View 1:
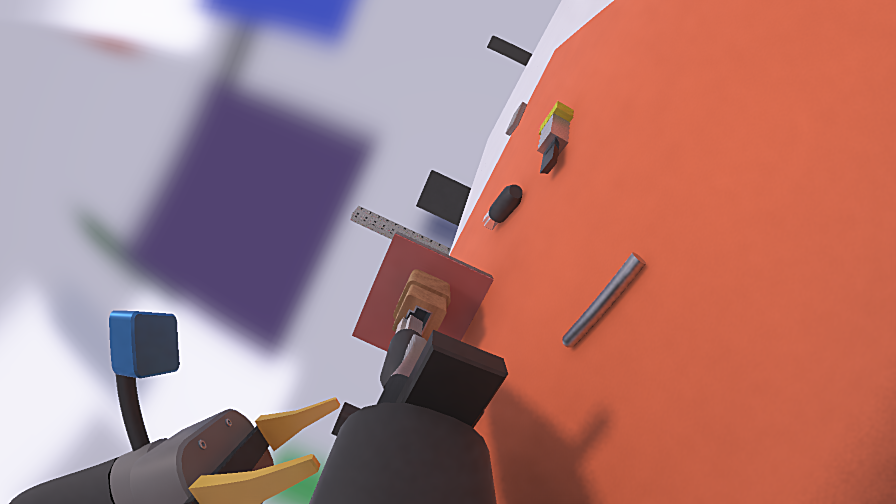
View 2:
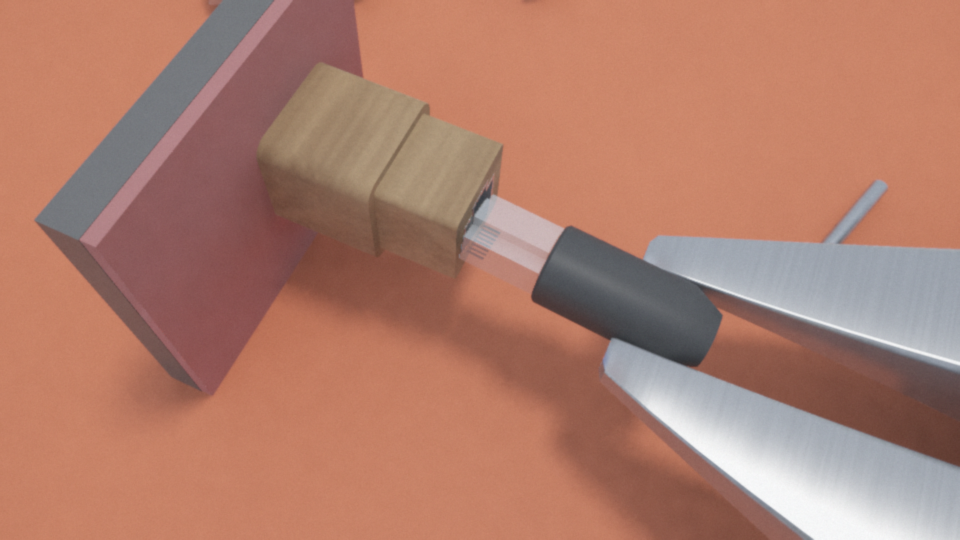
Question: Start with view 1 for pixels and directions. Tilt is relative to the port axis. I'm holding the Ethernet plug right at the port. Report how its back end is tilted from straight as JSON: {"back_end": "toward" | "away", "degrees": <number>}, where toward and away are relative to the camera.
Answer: {"back_end": "away", "degrees": 4}
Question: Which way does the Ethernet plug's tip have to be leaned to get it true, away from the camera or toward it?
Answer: Away
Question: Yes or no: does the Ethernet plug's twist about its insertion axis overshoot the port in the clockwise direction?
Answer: Yes
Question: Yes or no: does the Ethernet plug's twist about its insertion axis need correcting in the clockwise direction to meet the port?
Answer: No
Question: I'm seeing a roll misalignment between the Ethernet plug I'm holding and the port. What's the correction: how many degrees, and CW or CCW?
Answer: 9° CCW
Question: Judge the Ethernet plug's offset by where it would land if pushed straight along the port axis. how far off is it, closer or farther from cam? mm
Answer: farther, 3.6 mm
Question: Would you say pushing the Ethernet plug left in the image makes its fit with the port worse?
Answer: Yes
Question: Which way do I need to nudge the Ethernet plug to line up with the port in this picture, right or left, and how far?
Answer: Right, 3.1 mm
